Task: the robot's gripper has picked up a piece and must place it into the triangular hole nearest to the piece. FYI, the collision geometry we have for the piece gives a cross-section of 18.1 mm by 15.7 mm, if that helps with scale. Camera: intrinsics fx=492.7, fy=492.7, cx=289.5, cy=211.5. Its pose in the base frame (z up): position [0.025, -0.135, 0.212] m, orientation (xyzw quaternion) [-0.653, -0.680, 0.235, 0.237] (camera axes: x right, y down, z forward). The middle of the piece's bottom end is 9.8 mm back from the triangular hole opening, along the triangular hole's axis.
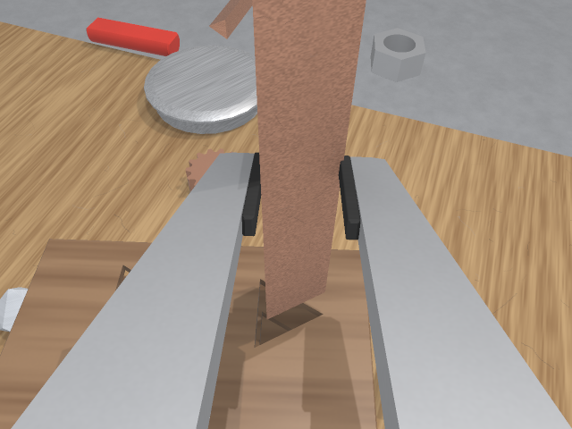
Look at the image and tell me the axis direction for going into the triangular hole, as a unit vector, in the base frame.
[0.00, 0.00, -1.00]
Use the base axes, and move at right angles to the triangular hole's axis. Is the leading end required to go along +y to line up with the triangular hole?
no
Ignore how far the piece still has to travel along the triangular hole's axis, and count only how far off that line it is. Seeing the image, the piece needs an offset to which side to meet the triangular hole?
The left
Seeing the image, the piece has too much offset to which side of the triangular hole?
The right
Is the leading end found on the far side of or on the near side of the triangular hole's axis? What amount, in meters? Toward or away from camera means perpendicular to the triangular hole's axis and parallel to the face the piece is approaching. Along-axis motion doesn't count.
far side, 0.002 m
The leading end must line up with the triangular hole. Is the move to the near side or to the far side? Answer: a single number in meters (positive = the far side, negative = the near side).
-0.002
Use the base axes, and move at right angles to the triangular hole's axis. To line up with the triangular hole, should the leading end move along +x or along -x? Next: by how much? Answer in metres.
+x, 0.002 m
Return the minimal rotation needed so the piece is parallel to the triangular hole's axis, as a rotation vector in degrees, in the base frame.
[0, 0, 0]
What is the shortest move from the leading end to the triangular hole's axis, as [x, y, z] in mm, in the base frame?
[1.7, -2.3, 0.0]
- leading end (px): (287, 290)
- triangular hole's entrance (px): (279, 312)
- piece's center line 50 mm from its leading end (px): (290, 163)
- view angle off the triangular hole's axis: 27.5°
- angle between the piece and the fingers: 71.7°
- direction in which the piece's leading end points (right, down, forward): [-0.02, 0.63, 0.78]
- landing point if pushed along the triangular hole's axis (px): (287, 307)
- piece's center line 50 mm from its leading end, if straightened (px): (290, 164)
